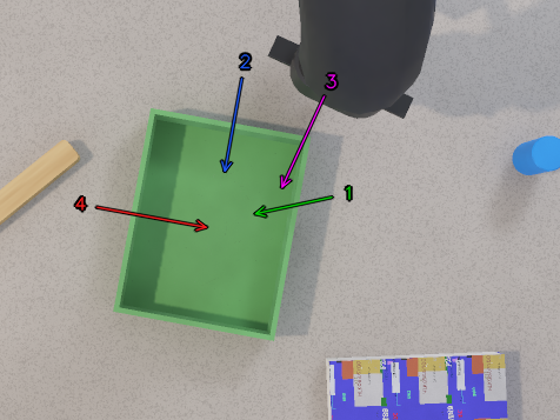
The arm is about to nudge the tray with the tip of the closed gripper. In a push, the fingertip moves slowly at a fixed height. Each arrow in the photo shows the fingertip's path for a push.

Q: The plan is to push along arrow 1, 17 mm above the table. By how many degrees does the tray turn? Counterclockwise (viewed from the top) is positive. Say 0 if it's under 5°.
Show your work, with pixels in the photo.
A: The push goes from (332, 197) to (255, 213).
In the photo, it goes mostly left.
The center of mass is at (211, 224).
The push's line passes through the center of mass.
Pushing left, through the center of mass, slides it with almost no turn.
Answer: 0
